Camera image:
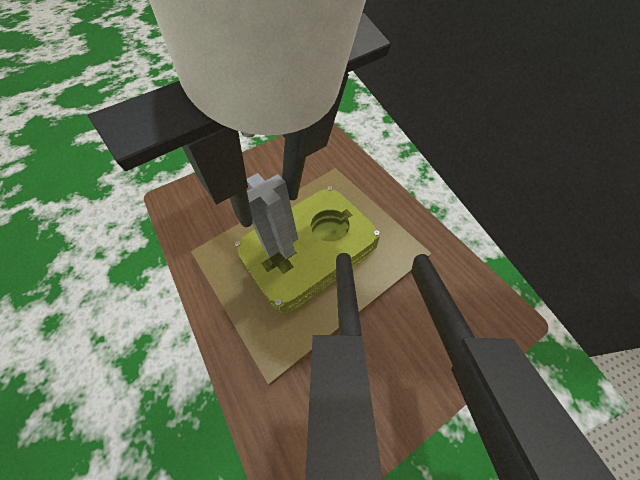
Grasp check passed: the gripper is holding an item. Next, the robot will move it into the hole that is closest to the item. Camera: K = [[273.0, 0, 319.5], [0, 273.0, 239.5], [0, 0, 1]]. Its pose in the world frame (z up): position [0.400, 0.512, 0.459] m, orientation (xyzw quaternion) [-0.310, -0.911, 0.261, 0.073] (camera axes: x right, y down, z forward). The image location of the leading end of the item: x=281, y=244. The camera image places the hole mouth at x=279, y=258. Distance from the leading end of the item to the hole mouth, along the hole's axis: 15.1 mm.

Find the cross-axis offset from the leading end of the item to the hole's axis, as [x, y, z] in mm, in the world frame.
[6.9, 2.4, 0.0]
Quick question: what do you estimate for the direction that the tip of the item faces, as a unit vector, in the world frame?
[-0.01, 0.04, -1.00]
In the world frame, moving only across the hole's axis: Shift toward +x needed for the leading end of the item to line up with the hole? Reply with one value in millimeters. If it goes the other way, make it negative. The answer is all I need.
+6.9
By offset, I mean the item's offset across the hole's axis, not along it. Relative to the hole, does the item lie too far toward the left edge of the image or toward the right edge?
It lies too far toward the right edge.
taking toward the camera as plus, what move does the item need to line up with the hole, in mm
+4.4 mm
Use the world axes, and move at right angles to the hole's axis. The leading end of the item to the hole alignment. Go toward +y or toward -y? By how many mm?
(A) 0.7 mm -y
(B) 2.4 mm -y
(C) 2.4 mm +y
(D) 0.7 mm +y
C
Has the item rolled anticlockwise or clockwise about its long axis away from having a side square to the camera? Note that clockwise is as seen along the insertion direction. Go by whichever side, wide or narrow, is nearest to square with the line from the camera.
Anticlockwise
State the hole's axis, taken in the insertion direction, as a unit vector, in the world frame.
[0.00, 0.00, -1.00]
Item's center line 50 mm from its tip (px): x=270, y=210
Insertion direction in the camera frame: [0.03, 0.52, 0.85]
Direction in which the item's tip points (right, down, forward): [0.06, 0.54, 0.84]
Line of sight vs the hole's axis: 29°
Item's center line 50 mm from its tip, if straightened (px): x=271, y=211
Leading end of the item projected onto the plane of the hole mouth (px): x=283, y=252
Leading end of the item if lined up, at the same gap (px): x=276, y=250
